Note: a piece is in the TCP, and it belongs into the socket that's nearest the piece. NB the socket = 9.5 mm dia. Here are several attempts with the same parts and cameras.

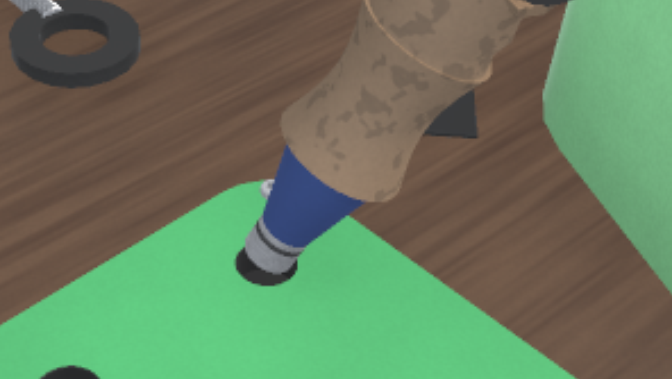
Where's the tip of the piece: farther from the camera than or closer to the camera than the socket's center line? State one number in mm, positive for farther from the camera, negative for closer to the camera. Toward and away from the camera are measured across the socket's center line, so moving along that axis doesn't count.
0.1
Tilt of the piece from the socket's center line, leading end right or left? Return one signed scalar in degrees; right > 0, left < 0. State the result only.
-26
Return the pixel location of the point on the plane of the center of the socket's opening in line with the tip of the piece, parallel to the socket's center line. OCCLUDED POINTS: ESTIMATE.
[266, 262]

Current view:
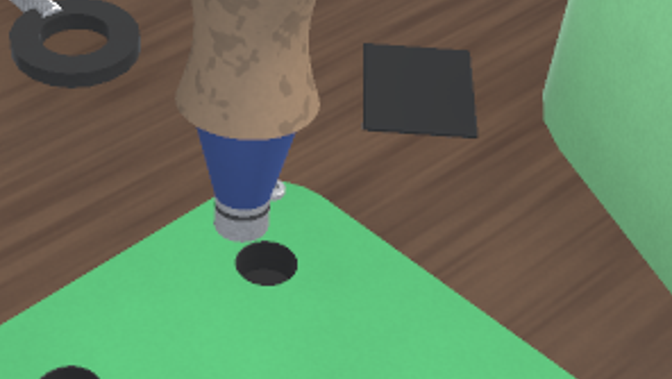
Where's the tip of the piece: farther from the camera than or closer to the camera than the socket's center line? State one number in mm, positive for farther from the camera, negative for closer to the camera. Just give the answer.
0.5
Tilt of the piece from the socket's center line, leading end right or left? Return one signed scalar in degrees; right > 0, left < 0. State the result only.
-1
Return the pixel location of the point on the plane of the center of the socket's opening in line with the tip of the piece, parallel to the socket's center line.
[239, 259]

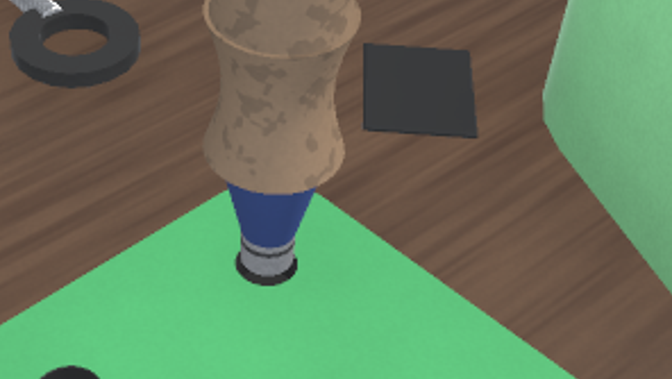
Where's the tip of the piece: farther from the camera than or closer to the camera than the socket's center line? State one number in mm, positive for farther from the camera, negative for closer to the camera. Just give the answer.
0.0
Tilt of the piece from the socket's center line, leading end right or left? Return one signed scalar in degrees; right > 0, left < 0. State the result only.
0
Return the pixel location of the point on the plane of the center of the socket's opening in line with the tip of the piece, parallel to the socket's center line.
[266, 263]

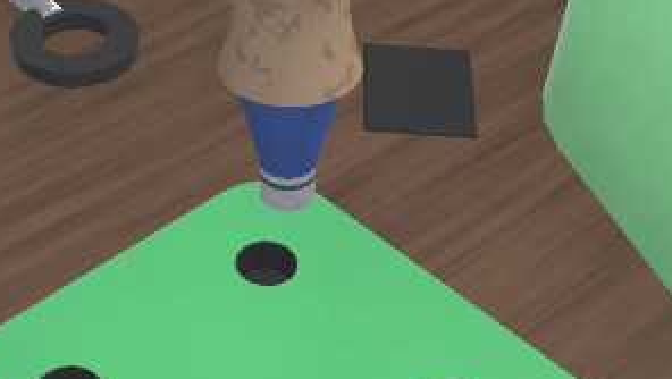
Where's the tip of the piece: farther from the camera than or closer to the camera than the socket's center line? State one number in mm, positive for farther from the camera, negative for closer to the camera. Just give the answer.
3.4
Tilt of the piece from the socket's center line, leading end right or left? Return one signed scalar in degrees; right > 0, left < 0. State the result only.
2
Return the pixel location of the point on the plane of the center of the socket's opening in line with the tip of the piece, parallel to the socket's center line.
[283, 248]

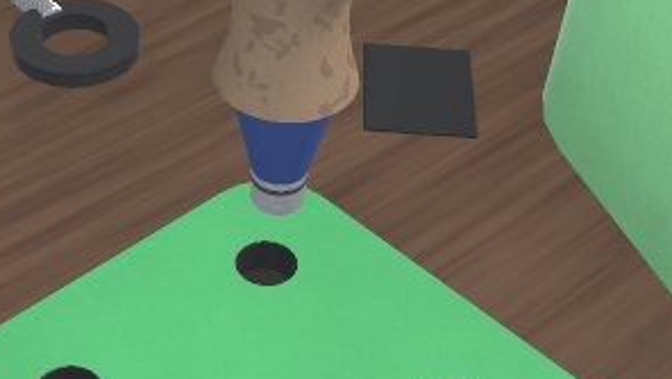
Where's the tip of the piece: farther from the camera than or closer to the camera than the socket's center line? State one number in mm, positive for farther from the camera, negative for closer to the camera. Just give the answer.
2.9
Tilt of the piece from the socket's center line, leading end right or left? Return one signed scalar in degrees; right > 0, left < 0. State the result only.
0
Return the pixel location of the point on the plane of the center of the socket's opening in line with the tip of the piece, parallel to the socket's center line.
[273, 250]
